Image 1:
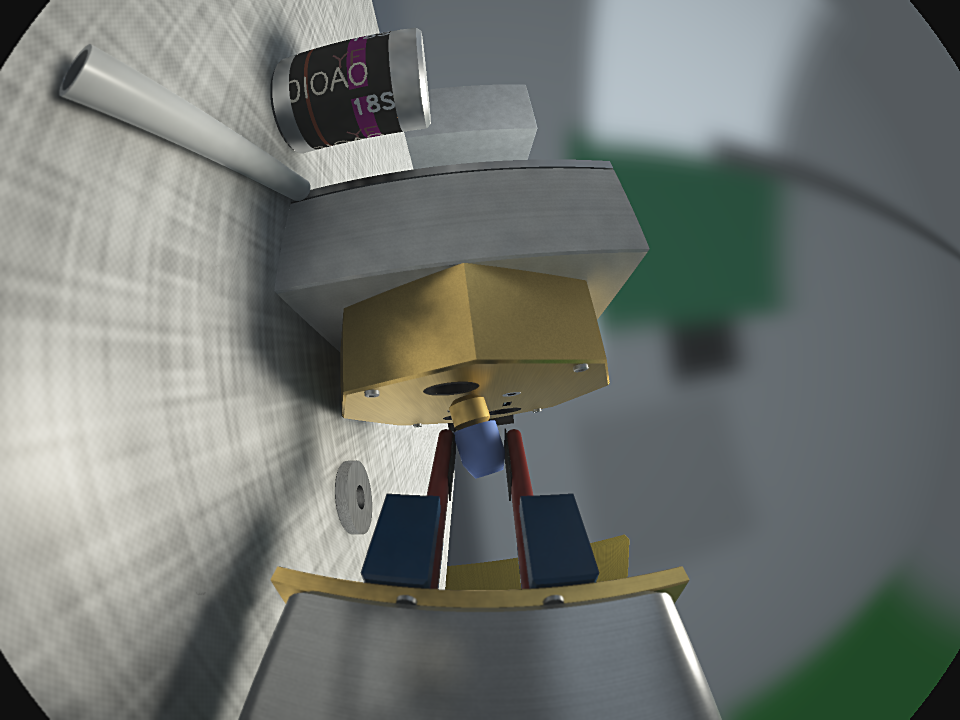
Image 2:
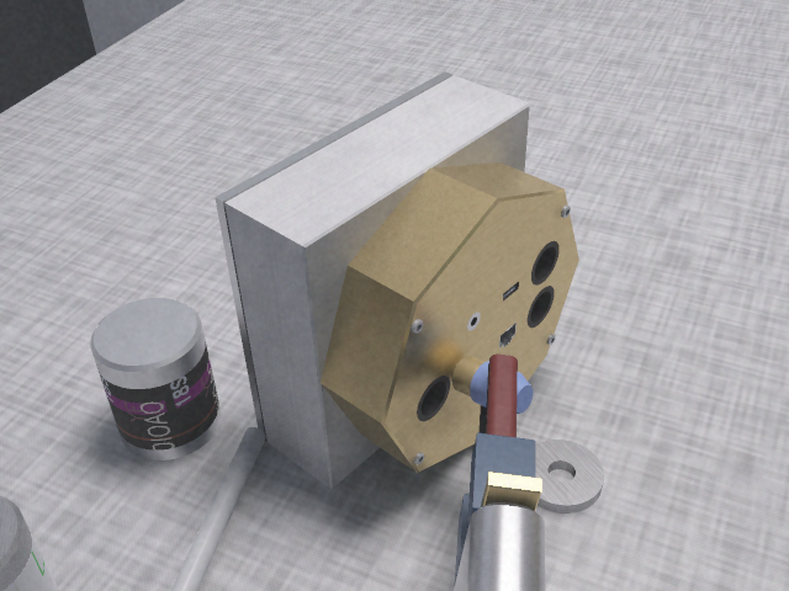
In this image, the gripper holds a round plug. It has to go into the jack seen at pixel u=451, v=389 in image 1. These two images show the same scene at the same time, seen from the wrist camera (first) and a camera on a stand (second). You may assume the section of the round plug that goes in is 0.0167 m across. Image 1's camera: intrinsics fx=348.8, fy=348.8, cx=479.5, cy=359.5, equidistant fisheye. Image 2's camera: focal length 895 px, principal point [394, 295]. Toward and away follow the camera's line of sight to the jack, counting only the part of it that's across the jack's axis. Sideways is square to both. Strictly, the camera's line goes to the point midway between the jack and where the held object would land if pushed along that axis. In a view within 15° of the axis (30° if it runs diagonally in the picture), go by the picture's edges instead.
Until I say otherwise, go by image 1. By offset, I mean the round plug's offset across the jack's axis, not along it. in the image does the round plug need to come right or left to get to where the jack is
left
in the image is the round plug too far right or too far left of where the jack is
too far right
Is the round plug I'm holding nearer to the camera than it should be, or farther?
It's farther than it should be.
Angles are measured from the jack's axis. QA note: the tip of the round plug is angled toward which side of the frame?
Left
